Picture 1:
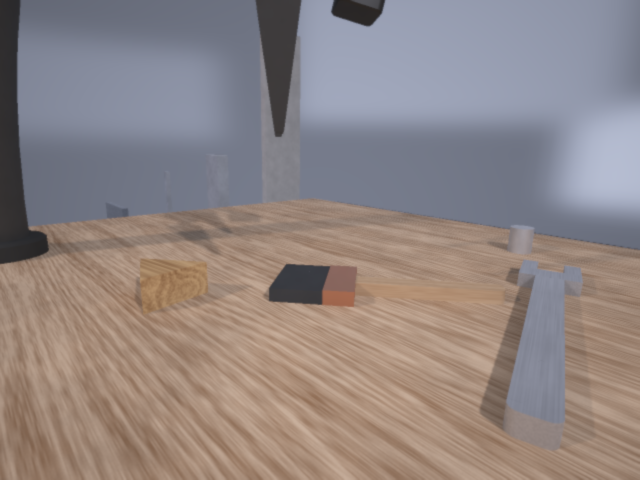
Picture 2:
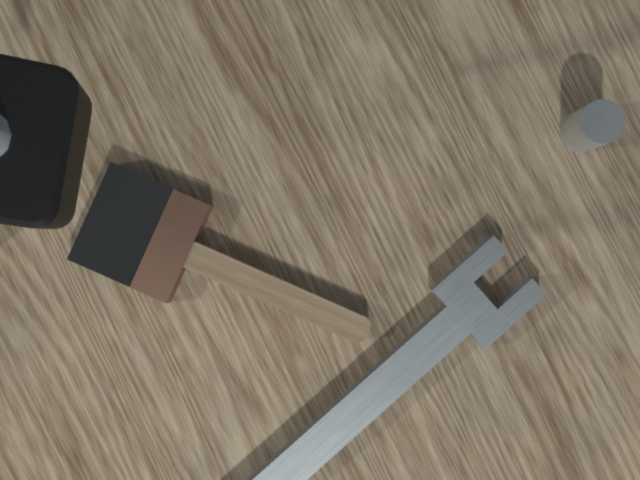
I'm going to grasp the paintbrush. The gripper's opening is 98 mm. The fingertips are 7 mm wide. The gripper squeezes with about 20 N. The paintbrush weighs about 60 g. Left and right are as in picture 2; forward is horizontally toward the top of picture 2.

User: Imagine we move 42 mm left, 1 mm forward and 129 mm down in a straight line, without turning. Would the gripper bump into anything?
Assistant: No
